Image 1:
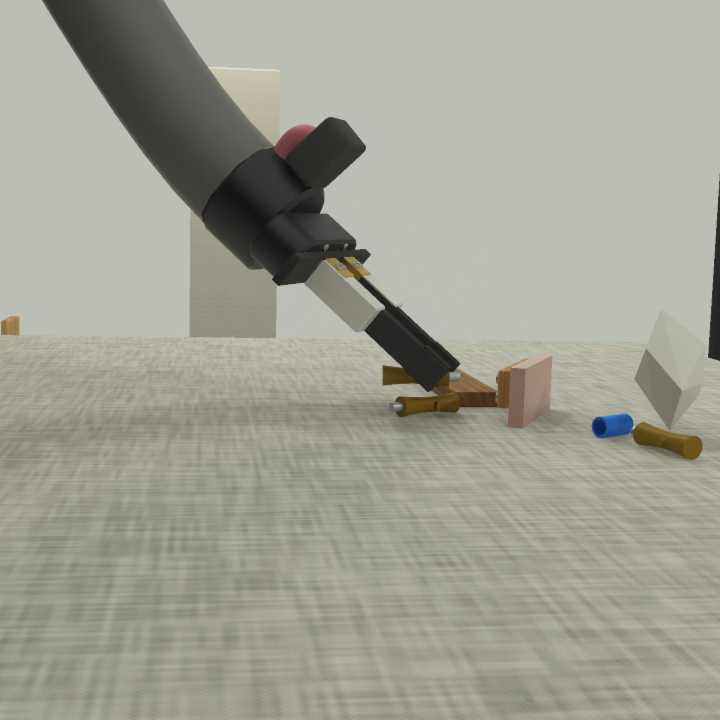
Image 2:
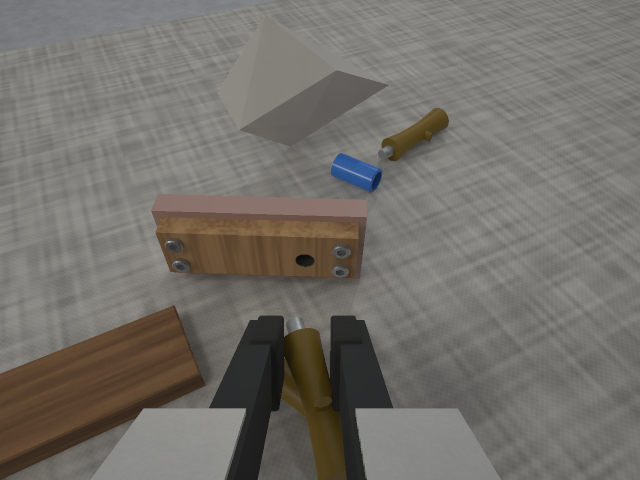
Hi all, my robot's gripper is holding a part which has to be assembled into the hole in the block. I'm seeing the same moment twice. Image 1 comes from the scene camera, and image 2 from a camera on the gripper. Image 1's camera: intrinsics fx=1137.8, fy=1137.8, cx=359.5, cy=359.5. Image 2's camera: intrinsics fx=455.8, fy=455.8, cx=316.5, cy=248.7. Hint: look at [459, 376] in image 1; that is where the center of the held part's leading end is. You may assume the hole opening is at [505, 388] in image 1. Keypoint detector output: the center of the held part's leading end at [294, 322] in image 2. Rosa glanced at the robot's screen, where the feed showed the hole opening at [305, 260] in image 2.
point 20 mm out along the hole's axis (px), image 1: [472, 385]
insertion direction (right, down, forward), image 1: [0.93, 0.07, -0.36]
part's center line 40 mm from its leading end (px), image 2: [335, 453]
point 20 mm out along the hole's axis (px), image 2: [301, 307]
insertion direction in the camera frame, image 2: [0.04, -0.75, 0.66]
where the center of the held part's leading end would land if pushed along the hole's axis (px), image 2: [300, 252]
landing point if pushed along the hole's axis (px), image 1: [506, 380]
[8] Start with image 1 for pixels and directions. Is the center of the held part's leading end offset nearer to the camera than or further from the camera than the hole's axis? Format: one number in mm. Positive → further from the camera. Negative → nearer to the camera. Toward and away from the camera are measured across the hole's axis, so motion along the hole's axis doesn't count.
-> 0.8
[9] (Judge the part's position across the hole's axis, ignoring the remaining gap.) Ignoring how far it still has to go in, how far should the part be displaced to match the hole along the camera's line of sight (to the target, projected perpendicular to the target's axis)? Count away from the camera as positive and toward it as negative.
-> -0.8 mm
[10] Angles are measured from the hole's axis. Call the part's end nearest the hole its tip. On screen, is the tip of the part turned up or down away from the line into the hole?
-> up
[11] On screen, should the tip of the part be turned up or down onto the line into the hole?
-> down
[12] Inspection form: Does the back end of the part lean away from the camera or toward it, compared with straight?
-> The back end leans 18.8° toward the camera.
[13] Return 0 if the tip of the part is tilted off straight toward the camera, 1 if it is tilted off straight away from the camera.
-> 1
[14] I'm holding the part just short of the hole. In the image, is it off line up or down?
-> up
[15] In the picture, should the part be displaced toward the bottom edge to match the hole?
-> Yes
